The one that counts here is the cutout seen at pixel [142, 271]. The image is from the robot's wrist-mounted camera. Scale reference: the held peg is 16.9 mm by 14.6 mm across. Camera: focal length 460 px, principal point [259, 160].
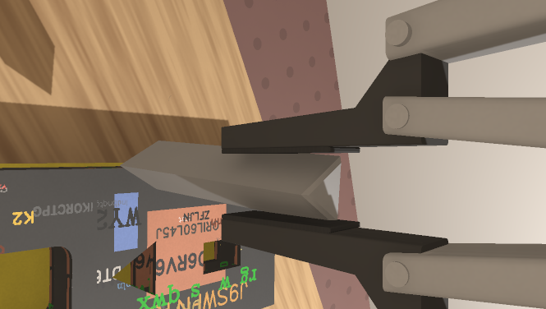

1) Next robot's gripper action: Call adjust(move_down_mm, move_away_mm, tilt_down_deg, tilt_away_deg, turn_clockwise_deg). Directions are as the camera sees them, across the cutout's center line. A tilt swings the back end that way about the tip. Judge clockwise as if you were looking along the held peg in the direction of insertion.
adjust(36.4, 17.0, -3, -2, 0)
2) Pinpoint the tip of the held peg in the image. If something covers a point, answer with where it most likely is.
[144, 164]
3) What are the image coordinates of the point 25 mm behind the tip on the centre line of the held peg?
[190, 171]
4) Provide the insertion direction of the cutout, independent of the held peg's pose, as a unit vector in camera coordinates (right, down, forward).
[-0.73, -0.02, 0.69]
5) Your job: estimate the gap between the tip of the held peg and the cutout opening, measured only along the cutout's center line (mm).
11
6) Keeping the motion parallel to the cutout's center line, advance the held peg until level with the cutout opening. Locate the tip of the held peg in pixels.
[127, 163]
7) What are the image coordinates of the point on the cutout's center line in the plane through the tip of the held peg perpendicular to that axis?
[159, 277]
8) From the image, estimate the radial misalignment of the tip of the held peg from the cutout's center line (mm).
40
